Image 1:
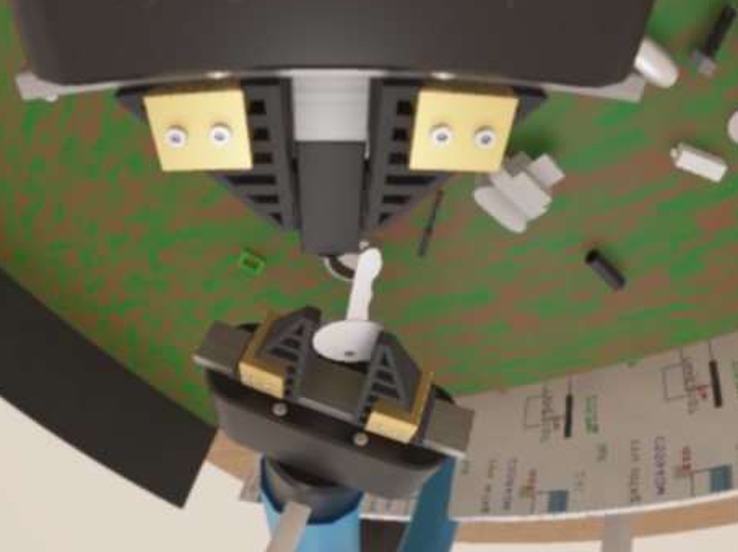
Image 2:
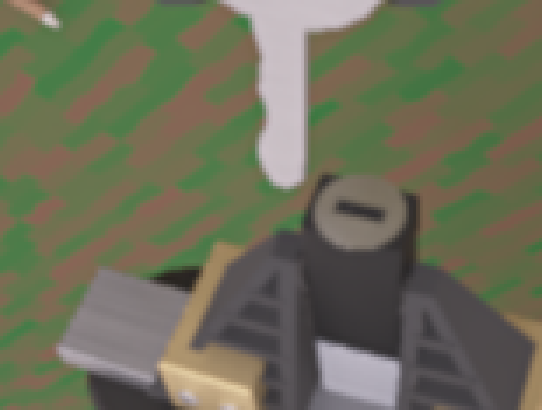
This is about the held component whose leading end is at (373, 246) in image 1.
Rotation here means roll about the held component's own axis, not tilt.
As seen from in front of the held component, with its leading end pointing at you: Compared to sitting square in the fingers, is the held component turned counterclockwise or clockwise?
Counterclockwise
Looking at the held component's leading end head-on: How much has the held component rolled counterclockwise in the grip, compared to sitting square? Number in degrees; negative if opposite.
+20
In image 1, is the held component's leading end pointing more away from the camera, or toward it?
Toward
